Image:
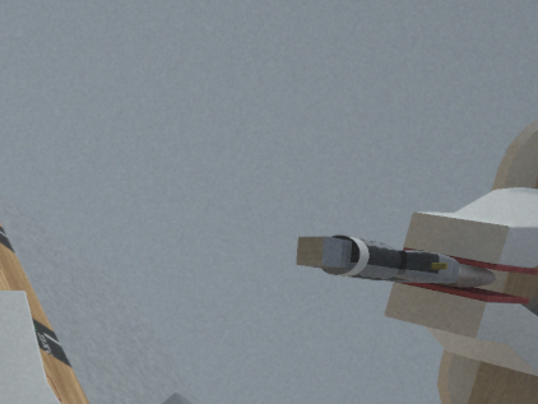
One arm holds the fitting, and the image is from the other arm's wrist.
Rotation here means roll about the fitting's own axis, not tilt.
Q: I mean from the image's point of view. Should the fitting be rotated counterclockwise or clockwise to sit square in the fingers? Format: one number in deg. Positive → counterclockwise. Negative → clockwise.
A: -11

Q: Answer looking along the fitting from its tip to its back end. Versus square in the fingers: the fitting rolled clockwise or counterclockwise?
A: counterclockwise

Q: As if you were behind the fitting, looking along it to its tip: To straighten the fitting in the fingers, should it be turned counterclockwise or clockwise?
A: counterclockwise
